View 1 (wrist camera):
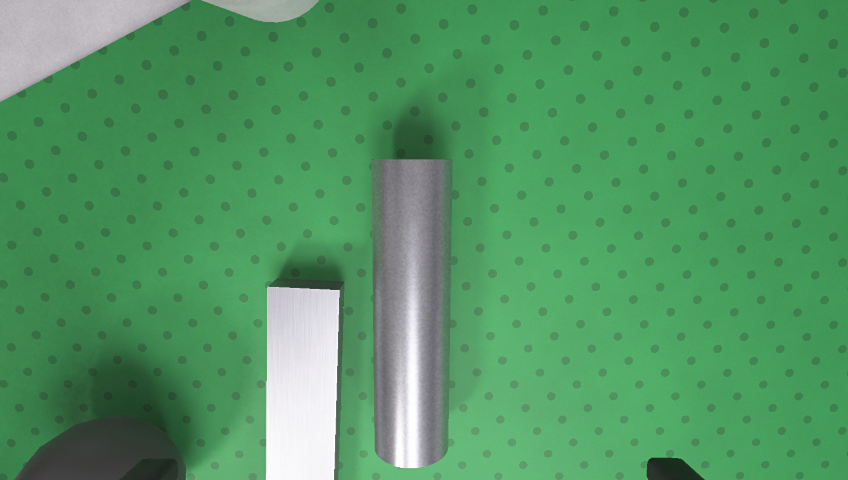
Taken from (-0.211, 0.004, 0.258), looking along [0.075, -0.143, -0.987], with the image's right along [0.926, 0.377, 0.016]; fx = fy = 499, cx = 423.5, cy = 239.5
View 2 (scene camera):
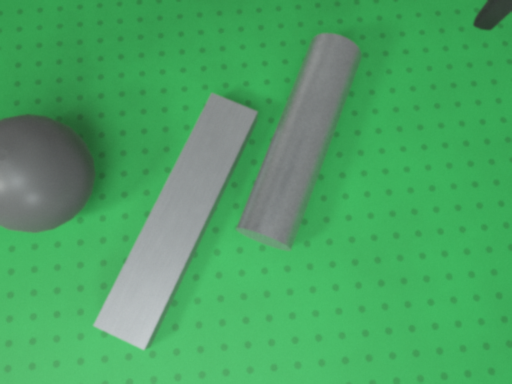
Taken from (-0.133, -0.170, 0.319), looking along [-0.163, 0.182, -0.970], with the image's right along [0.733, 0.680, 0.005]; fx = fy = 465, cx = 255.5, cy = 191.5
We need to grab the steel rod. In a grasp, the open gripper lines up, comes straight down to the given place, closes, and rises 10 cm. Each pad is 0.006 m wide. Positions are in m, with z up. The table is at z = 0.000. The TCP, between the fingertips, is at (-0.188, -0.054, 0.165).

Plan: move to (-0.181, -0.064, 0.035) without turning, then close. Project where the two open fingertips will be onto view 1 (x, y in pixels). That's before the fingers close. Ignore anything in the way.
(318, 321) and (523, 321)

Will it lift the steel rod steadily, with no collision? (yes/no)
no

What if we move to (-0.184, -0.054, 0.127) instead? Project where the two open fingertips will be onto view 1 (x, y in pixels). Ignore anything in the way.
(257, 389) and (597, 390)

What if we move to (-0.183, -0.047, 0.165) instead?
(213, 451) and (684, 450)
